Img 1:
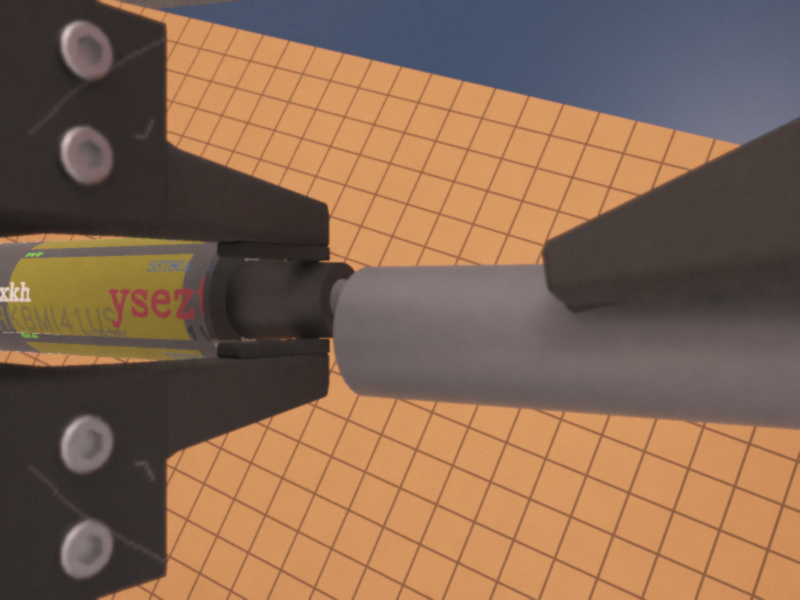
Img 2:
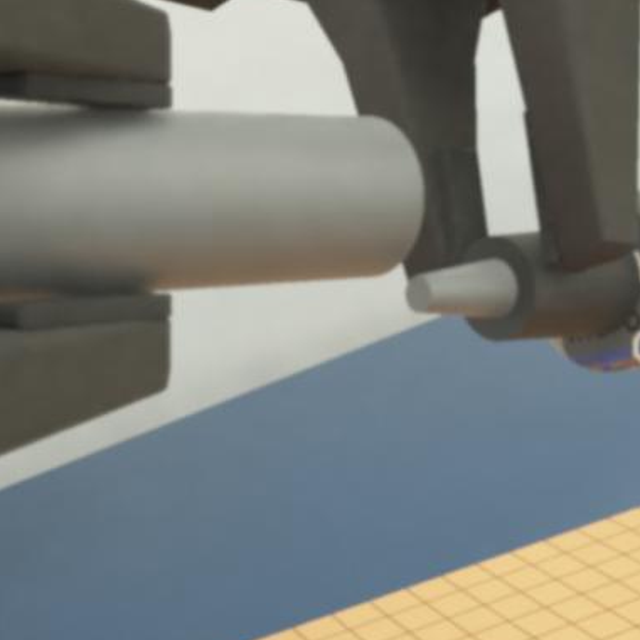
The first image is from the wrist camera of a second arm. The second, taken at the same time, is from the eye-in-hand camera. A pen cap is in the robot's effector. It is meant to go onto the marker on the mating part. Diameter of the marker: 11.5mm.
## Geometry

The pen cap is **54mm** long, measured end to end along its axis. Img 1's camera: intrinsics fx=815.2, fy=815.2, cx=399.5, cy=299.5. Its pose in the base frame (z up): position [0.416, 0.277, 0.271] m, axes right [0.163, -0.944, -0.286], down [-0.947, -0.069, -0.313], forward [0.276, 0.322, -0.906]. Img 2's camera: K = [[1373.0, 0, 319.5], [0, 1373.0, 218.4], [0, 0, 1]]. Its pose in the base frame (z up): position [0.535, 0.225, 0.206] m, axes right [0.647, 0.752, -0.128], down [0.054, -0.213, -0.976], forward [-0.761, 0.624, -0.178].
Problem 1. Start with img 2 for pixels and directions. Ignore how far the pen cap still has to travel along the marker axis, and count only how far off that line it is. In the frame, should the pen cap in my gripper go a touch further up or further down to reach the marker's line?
down
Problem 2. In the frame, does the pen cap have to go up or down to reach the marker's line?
It has to go down in the frame.
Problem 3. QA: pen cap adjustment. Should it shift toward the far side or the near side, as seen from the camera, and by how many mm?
Near side, 5.8 mm
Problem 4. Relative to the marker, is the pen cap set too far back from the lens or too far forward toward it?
Too far back from the lens, 5.8 mm.
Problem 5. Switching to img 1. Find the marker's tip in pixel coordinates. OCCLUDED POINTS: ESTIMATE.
[409, 300]
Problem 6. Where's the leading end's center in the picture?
[367, 331]
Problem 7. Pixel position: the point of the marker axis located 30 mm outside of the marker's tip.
[645, 303]
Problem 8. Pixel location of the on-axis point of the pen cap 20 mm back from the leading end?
[528, 336]
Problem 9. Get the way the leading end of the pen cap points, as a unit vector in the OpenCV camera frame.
[-0.87, -0.01, 0.49]
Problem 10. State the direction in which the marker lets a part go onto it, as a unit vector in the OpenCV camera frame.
[-0.87, -0.01, 0.49]
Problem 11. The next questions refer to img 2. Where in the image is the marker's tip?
[418, 294]
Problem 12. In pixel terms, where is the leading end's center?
[369, 197]
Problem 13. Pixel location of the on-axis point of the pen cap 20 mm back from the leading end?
[198, 199]
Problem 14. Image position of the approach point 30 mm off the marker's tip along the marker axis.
[143, 316]
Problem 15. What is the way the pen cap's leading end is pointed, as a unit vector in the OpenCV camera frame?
[0.76, -0.02, 0.65]
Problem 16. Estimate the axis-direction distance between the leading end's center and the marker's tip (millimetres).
0.2
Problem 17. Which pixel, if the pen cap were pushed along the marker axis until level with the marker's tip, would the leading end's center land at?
[370, 197]
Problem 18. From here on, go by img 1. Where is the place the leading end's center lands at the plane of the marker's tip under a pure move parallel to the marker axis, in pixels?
[366, 331]
